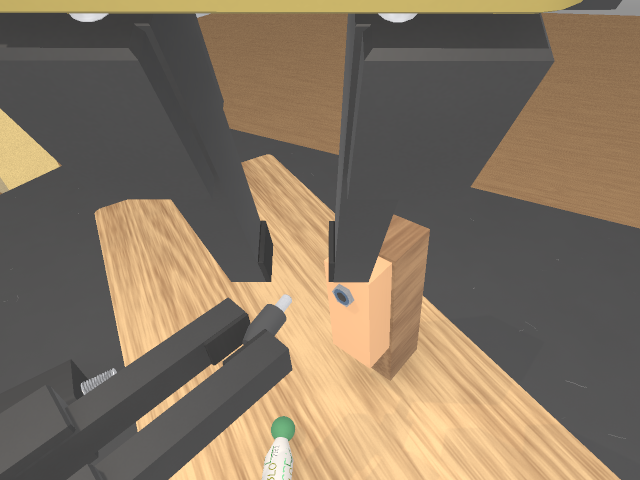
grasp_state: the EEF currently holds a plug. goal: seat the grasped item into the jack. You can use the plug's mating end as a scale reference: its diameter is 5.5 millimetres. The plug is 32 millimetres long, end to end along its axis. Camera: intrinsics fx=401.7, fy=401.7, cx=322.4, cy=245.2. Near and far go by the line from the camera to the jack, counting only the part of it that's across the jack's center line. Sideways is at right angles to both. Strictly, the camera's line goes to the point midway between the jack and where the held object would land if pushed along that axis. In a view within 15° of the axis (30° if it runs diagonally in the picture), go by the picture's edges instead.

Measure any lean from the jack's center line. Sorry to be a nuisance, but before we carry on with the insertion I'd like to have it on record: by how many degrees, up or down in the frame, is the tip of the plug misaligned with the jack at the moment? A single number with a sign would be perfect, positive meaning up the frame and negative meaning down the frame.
+11°

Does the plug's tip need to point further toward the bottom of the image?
Yes

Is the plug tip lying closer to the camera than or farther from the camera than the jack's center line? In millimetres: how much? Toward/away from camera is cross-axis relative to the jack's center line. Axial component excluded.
Farther, 4.0 mm

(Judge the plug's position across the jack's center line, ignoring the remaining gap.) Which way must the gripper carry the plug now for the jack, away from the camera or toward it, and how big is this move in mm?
Toward the camera, 4.0 mm.

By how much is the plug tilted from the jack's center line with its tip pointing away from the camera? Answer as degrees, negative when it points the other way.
7
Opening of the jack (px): (341, 297)
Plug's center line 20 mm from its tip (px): (264, 327)
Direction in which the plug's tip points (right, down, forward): [0.48, -0.60, 0.64]
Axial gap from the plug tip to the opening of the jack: 20.5 mm
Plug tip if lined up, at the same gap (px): (313, 322)
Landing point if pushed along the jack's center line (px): (316, 274)
